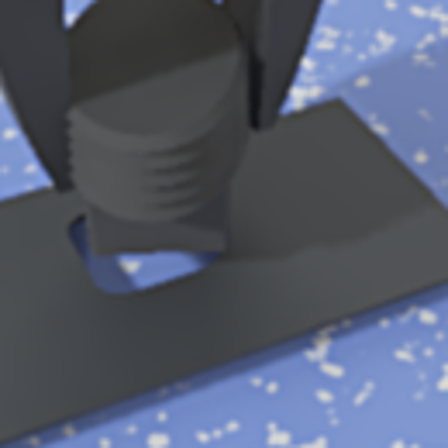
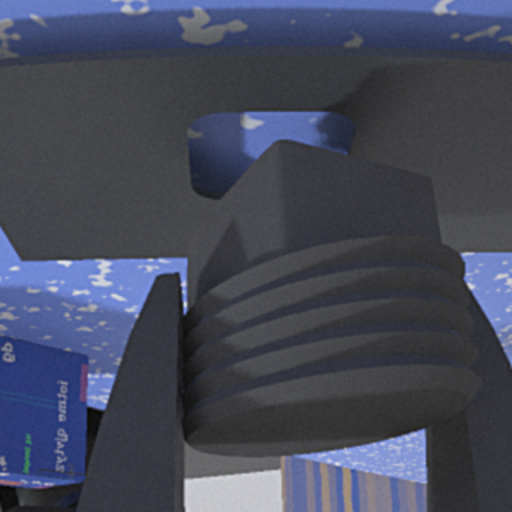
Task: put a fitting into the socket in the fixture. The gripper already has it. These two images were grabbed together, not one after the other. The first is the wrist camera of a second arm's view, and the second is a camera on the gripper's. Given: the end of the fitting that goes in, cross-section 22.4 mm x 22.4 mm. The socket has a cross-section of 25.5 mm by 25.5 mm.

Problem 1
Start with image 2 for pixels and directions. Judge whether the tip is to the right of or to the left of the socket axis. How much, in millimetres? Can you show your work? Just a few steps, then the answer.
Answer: Tip at (299, 175), socket at (269, 159)
Gap along the axis ≈ 2.9 mm
Pushed straight in, it lands at (298, 159)
Its miss has a component of 28.8 px right
Scale that way ≈ 6.3 px/mm
Offset = 28.8 / 6.3 = 4.6 mm
So: 4.6 mm right
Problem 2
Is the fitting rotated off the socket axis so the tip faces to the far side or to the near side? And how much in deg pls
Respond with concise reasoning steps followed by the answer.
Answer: Tip at (299, 175)
30 mm back along its center line: (311, 361)
If it were straight, that would be at (313, 360)
The difference has a component of 0.6 px to the far side
At about 1.99 px/mm, that's 0.6 / 1.99 = 0.3 mm
Its rear end leans asin(0.3 / 30) = 1° that way, so its tip points to the near side
So: 1 deg to the near side
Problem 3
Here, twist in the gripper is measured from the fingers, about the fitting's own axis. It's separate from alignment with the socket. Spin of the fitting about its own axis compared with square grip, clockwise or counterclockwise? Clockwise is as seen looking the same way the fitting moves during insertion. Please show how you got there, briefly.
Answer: Across its tip, its midline runs from (252, 164) to (343, 186)
Square in the fingers, that would run from (247, 176) to (351, 175)
So it's rolled about 24° clockwise
So: clockwise
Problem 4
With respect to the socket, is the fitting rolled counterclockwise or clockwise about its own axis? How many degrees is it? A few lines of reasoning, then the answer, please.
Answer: Across its tip, its midline runs from (252, 164) to (343, 186)
Matched to the socket, that would run from (247, 176) to (351, 175)
So it's rolled about 24° clockwise
So: 24 deg clockwise
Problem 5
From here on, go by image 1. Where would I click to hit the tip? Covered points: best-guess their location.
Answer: (163, 221)
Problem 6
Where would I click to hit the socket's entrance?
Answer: (142, 239)
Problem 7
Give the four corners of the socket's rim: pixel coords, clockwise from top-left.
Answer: (59, 221), (176, 184), (229, 258), (104, 300)
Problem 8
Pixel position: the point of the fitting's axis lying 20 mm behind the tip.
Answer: (157, 139)
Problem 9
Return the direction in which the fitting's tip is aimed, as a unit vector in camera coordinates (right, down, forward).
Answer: [0.04, 0.82, 0.58]
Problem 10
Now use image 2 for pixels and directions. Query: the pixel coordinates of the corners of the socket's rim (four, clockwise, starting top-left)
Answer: (184, 113), (361, 112), (337, 198), (192, 201)
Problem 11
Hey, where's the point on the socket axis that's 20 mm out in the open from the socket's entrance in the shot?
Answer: (276, 276)
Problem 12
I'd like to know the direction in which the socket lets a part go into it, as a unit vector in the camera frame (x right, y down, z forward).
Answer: [-0.01, -0.91, 0.41]
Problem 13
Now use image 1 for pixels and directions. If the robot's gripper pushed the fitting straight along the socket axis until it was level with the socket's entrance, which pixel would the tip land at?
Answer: (164, 232)
